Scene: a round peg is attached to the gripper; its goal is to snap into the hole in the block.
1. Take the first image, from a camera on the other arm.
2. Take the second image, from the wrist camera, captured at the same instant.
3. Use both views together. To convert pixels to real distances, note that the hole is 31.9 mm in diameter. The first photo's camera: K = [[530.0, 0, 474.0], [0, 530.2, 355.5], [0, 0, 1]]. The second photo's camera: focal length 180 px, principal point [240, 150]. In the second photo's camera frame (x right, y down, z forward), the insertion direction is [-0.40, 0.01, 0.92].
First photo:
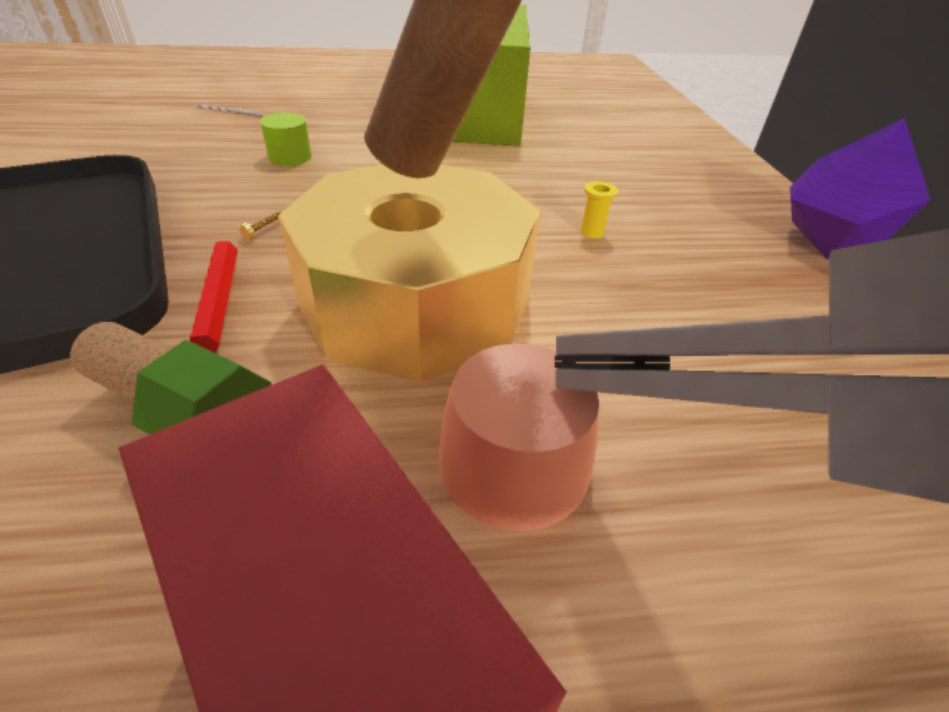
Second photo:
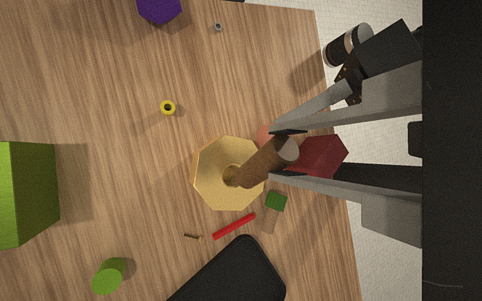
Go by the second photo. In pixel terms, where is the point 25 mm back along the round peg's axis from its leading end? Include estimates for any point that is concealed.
[254, 171]
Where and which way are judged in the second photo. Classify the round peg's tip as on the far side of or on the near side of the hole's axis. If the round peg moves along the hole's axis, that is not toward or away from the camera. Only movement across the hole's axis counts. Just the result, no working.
Far side
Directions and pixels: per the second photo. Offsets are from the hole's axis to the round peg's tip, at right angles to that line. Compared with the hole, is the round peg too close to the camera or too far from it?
Too far
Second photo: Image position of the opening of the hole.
[233, 175]
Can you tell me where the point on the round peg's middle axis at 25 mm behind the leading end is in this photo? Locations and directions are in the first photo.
[424, 98]
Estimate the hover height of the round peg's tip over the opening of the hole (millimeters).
28 mm
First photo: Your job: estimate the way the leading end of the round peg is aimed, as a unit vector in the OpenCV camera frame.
[-0.46, 0.60, 0.66]
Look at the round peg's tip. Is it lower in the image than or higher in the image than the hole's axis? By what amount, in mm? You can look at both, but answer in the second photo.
Higher, 3 mm
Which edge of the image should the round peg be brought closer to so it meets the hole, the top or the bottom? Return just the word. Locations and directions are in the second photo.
bottom
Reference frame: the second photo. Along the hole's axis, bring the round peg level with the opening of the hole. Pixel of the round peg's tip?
[237, 175]
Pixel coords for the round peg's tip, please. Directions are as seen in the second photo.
[245, 177]
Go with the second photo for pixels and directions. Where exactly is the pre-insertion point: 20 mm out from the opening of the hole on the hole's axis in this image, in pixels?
[238, 177]
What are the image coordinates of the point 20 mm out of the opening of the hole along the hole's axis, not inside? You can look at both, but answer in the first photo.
[403, 167]
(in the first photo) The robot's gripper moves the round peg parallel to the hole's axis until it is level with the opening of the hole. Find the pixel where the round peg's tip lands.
[403, 218]
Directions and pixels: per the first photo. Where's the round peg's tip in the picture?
[400, 155]
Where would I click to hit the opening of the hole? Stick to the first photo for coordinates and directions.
[405, 211]
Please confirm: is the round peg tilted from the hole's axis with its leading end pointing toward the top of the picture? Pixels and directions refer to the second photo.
No
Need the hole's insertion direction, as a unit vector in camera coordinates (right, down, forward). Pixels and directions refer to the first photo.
[-0.04, 0.73, 0.68]
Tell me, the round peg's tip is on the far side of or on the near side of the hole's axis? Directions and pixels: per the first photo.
Near side
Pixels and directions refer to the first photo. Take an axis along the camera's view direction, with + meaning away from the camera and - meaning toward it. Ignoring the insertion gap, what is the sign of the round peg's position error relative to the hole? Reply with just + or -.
-
